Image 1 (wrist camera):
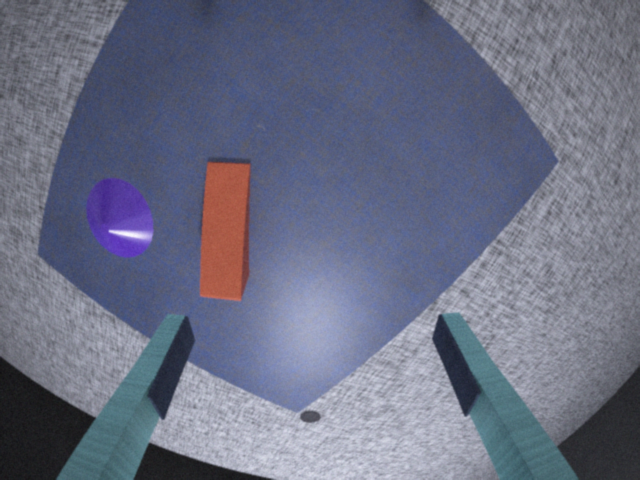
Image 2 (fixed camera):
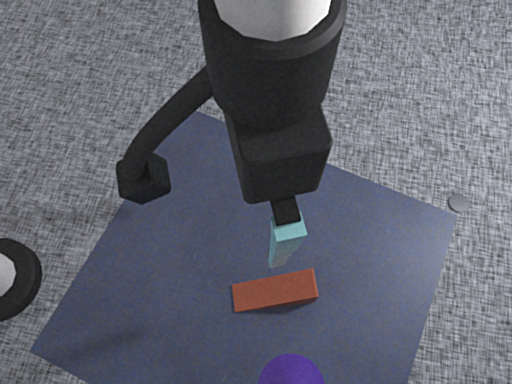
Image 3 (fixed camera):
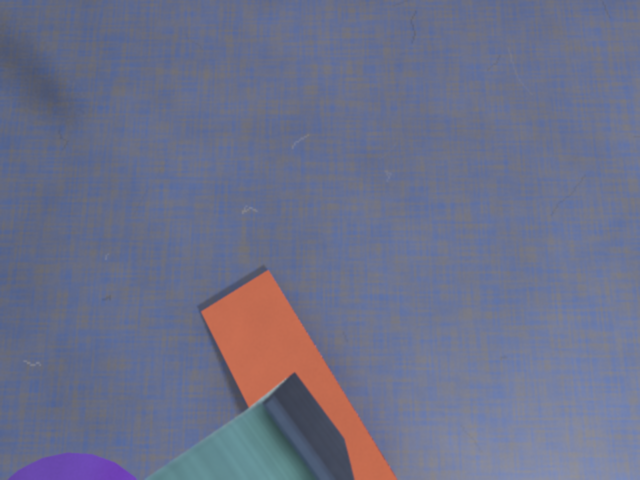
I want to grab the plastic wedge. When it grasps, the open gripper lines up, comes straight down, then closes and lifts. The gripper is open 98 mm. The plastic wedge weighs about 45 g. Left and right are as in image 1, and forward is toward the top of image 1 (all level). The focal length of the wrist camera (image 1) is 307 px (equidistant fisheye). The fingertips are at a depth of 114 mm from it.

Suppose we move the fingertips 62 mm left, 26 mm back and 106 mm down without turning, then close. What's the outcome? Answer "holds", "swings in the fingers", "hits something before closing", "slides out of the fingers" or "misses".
holds

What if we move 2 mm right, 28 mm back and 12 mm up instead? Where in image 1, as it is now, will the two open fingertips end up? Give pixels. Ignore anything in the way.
(205, 394) and (433, 390)

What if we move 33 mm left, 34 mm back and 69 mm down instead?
(189, 296) and (338, 298)
